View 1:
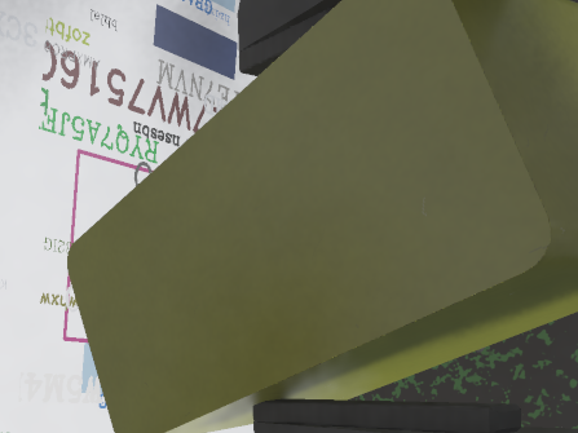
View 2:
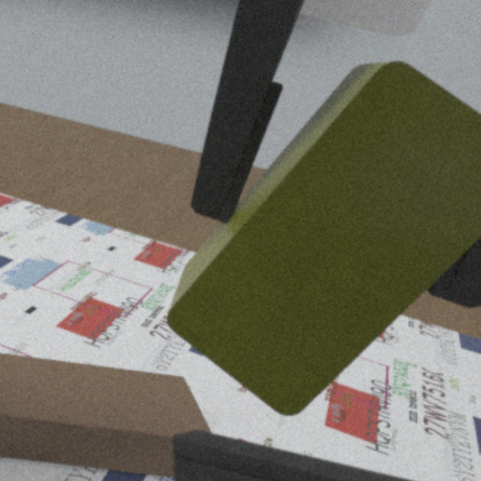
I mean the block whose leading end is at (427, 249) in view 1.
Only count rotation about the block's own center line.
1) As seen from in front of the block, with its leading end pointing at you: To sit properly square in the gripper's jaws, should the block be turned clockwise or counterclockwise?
Counterclockwise
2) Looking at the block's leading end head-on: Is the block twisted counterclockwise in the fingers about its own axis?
No
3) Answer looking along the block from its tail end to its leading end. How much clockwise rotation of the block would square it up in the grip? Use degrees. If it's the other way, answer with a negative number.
+19
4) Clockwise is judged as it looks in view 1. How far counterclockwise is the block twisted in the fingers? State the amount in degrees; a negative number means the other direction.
+19
